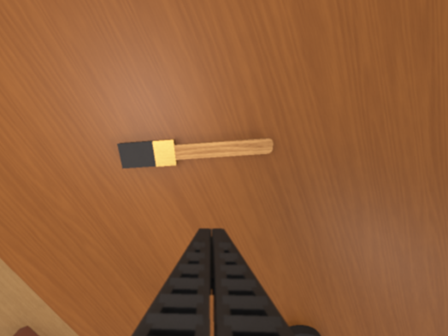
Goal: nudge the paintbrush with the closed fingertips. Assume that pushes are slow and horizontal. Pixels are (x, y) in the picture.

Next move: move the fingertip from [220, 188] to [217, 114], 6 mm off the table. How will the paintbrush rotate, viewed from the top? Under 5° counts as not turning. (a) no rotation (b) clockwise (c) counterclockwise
c

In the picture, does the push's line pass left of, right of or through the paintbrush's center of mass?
Right of it

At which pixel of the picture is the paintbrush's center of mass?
[185, 151]

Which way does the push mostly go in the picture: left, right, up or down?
up
